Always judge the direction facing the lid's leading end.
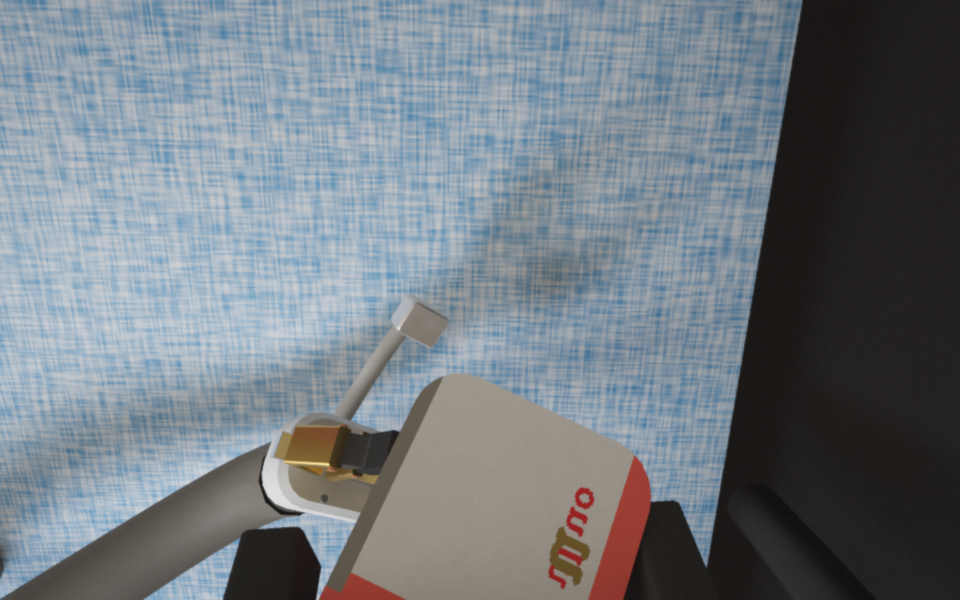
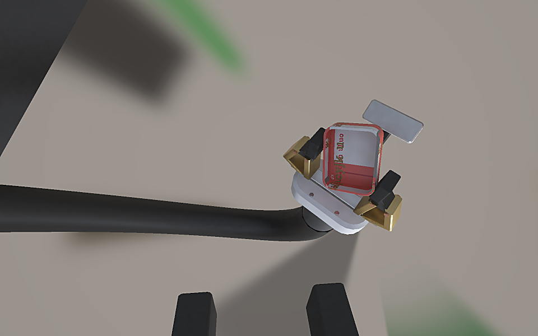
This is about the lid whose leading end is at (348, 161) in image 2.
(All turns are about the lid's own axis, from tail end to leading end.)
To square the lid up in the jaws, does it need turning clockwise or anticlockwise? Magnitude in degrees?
Clockwise, 27.3°

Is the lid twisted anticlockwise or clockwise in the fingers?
Anticlockwise
